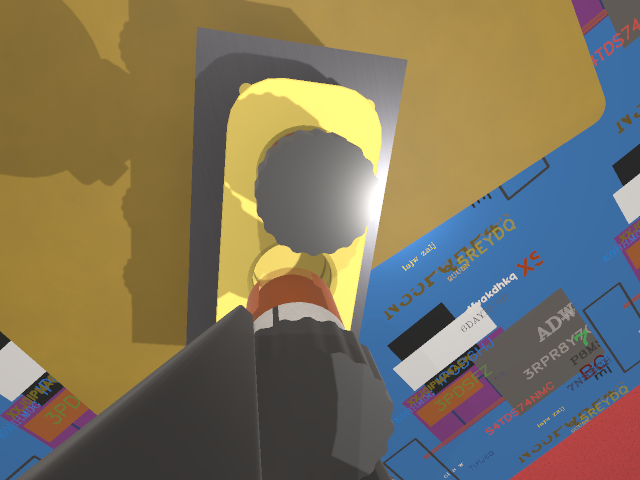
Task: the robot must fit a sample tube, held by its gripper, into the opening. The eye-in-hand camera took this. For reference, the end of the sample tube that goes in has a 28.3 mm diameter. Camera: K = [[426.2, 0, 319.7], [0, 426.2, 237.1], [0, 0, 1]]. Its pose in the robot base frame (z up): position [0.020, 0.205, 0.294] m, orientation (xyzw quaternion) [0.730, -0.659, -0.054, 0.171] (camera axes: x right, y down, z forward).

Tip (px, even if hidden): (290, 307)

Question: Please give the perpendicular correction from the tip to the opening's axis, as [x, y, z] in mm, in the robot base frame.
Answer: [-1.5, -3.1, 0.0]

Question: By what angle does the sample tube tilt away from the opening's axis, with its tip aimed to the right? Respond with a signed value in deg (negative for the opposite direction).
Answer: 1
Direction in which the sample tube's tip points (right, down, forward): [-0.12, -0.25, 0.96]
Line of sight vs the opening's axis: 25 deg
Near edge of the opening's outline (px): (286, 244)

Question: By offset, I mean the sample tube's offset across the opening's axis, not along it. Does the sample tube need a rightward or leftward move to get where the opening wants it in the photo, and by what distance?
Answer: Rightward, 2.6 mm

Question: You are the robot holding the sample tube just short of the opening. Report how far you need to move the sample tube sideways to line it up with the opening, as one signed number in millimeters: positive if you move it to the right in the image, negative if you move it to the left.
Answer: +2.6 mm

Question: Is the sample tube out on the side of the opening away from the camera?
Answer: No

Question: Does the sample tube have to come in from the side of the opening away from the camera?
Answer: No

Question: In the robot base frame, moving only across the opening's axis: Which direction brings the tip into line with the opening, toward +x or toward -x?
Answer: -x
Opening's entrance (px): (293, 281)

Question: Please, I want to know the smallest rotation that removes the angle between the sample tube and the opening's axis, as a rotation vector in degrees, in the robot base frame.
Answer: [2, -4, 0]
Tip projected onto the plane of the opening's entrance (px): (285, 277)
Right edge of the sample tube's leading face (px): (328, 299)

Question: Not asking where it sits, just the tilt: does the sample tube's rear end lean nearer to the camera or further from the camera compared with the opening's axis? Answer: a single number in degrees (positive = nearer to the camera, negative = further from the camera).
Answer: 4

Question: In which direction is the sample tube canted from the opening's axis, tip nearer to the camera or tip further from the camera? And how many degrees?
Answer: Further, 4 deg

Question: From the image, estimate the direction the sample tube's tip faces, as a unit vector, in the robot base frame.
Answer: [-0.07, -0.03, -1.00]
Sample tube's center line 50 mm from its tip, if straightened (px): (309, 417)
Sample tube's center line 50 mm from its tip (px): (303, 404)
